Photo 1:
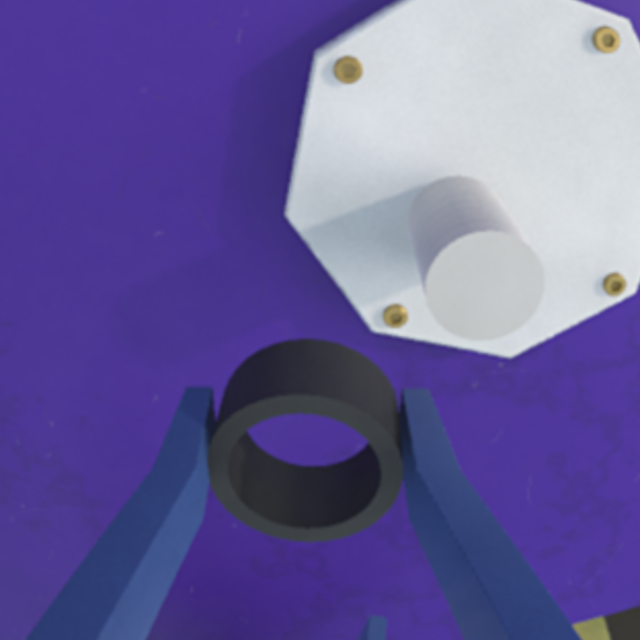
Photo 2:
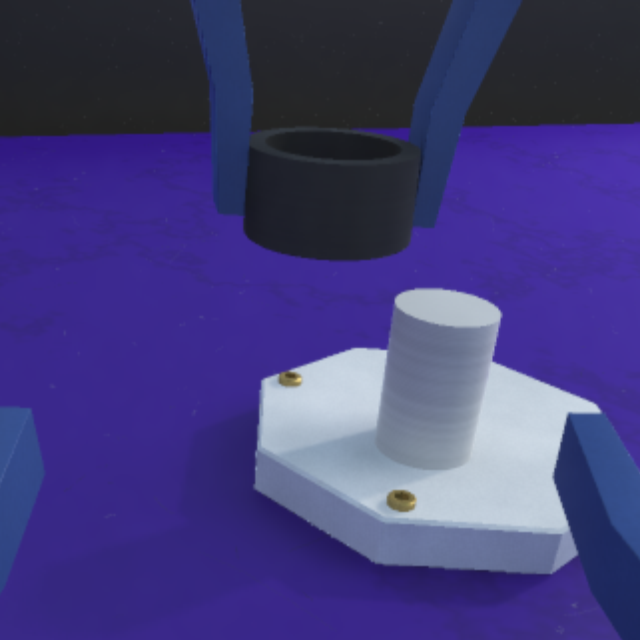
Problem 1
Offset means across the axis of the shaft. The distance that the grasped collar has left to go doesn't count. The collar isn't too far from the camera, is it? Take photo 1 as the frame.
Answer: Yes, it is.
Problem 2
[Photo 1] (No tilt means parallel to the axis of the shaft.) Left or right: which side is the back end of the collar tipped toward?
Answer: Left
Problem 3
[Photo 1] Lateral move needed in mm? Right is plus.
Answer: 36.8 mm
